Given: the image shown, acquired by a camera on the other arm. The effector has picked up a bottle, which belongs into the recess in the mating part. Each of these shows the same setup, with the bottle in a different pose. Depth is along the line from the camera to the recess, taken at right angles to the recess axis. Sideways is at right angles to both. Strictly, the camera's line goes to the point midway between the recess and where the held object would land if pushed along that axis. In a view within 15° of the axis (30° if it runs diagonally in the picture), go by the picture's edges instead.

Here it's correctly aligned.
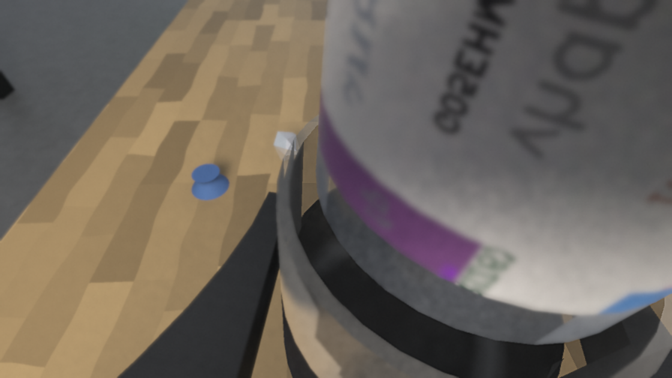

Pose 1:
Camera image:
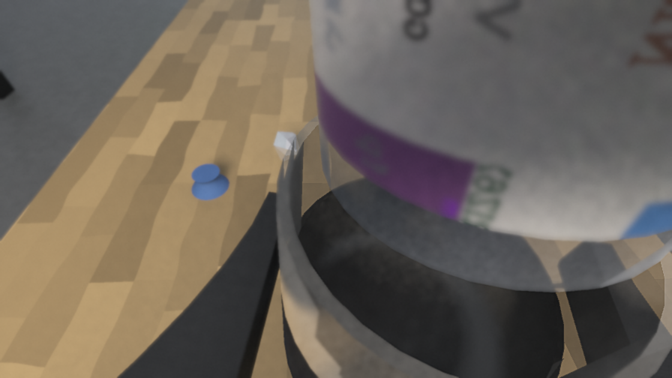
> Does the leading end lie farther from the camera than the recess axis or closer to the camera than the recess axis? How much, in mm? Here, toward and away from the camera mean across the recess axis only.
2.7 mm farther

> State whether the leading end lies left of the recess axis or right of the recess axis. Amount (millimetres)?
0.9 mm left
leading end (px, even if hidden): [477, 157]
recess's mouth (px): [465, 191]
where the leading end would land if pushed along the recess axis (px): [465, 179]

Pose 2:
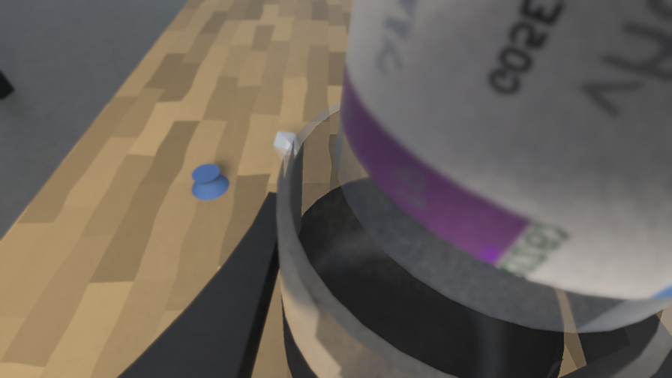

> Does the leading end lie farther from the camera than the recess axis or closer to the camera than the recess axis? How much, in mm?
1.7 mm farther

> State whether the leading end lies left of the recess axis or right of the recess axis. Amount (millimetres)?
2.1 mm right
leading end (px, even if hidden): [490, 174]
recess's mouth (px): [465, 191]
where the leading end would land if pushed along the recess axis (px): [480, 191]

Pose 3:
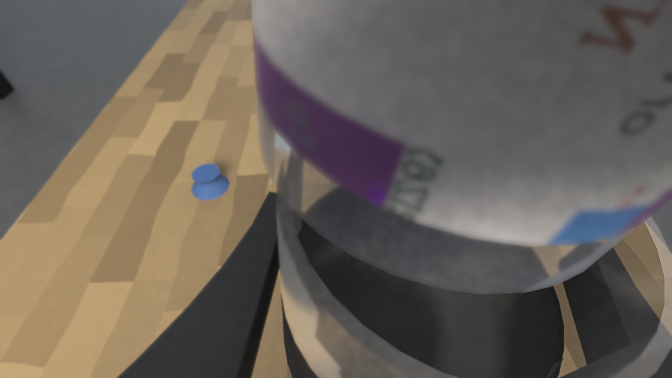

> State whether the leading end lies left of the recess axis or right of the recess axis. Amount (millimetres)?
8.5 mm left
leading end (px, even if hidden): [426, 146]
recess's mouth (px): [465, 191]
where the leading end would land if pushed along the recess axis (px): [414, 179]

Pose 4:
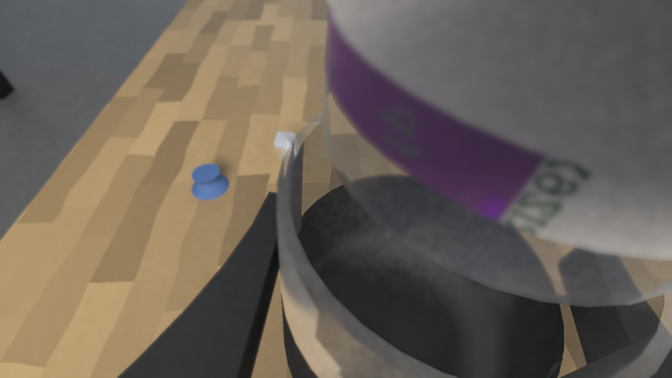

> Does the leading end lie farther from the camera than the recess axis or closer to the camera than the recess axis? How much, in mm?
0.3 mm farther

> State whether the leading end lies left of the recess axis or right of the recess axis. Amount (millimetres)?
0.0 mm
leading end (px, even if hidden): [492, 144]
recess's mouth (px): [465, 191]
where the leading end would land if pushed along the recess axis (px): [466, 190]

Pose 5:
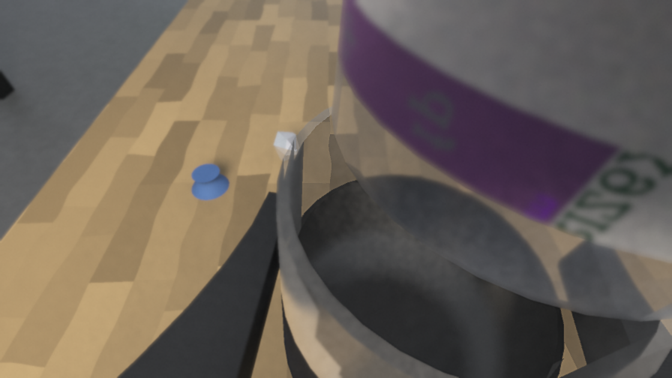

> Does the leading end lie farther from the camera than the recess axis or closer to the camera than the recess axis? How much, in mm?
0.9 mm closer

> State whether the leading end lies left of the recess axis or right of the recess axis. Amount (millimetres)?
2.5 mm right
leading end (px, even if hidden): [515, 139]
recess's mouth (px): [465, 191]
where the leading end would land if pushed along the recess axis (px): [477, 201]

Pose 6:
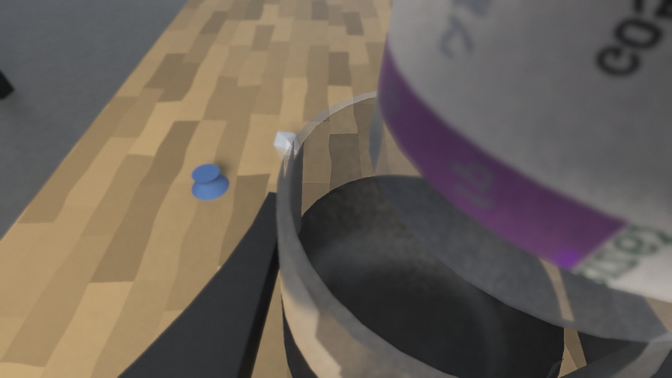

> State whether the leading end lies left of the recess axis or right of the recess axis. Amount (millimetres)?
6.9 mm right
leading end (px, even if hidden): [534, 168]
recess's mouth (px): [465, 191]
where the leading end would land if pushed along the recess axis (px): [511, 201]

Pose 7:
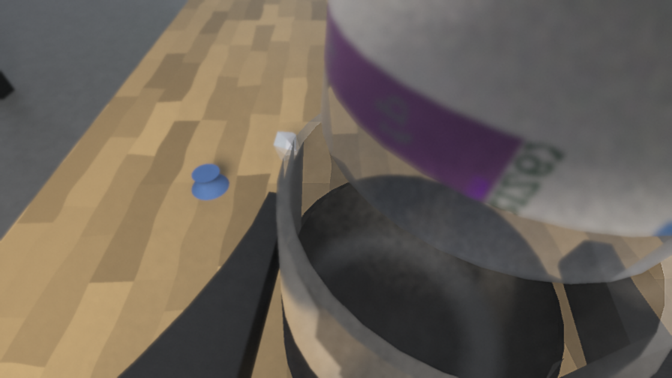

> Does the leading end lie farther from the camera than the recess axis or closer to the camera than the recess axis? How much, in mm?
2.6 mm farther

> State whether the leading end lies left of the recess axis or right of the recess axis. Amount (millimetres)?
1.5 mm left
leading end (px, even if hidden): [484, 135]
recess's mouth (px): [465, 191]
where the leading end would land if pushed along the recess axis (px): [462, 178]
